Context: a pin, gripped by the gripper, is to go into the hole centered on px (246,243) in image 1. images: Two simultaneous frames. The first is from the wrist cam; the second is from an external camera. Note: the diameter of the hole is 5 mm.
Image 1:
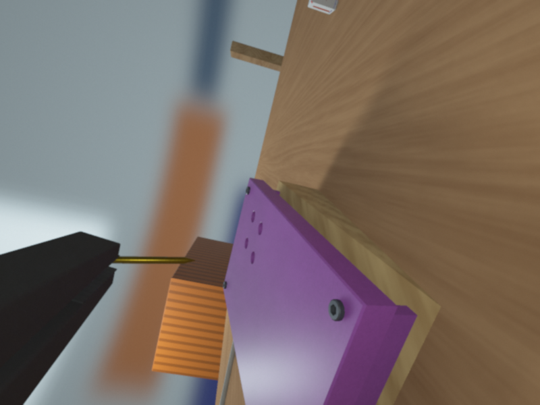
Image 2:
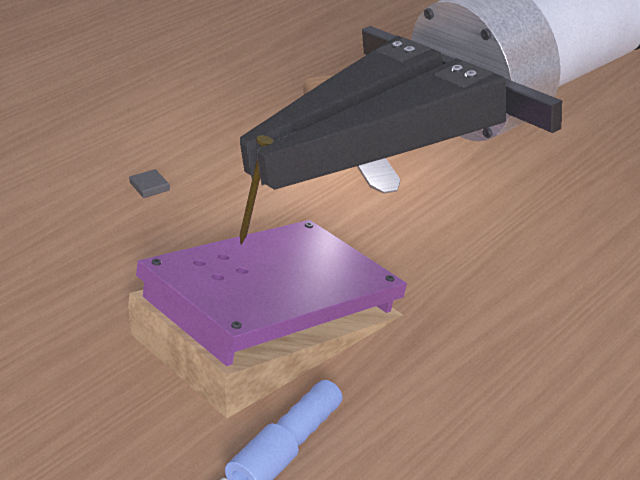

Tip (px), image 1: (195, 260)
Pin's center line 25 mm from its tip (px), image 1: (131, 260)
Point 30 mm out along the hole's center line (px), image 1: (176, 235)
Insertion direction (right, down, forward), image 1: [0.93, 0.16, 0.34]
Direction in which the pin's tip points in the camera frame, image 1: [0.95, 0.08, 0.31]
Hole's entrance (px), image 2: (217, 277)
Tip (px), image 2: (240, 244)
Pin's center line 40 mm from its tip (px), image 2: (261, 156)
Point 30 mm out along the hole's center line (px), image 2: (227, 212)
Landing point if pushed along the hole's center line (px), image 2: (233, 289)
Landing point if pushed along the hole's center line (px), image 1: (240, 264)

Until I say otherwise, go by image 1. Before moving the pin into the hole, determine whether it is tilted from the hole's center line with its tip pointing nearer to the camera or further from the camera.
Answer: Nearer

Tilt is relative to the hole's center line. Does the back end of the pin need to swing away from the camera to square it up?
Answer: No

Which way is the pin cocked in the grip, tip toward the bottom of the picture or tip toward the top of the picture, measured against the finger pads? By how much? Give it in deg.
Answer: Up, 9°

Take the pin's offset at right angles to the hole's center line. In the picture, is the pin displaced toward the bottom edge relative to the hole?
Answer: Yes

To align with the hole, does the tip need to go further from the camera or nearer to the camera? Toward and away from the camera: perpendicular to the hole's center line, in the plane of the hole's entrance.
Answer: Nearer

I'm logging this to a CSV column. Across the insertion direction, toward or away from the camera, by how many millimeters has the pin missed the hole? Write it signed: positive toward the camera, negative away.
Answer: -5.3

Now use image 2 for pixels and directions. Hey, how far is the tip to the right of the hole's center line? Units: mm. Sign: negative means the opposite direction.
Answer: 7.2
